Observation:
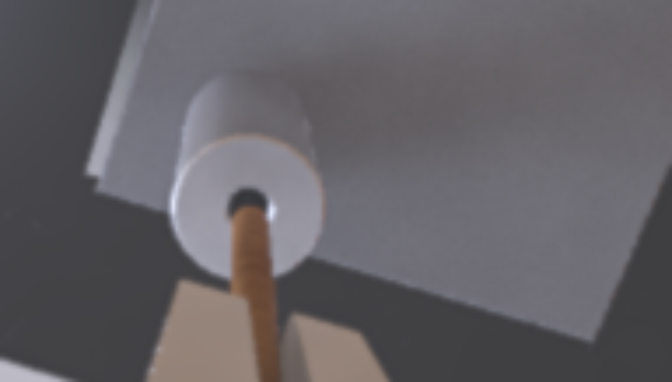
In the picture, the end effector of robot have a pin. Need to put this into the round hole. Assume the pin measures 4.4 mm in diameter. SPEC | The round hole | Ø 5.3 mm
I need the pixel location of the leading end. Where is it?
(250, 224)
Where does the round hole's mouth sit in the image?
(248, 209)
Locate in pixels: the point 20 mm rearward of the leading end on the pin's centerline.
(252, 293)
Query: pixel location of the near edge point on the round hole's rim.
(248, 189)
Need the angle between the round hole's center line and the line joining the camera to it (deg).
19
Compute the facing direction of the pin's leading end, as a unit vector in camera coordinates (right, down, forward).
[0.00, -0.25, 0.97]
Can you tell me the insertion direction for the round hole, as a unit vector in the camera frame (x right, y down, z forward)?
[0.00, -0.25, 0.97]
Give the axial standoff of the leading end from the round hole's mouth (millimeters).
6
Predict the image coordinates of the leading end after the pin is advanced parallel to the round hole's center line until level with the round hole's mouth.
(250, 205)
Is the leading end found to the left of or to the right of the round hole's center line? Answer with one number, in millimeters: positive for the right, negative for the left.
0
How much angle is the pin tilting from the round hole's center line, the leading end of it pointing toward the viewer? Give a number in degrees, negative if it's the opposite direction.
0
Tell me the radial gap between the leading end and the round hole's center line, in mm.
1
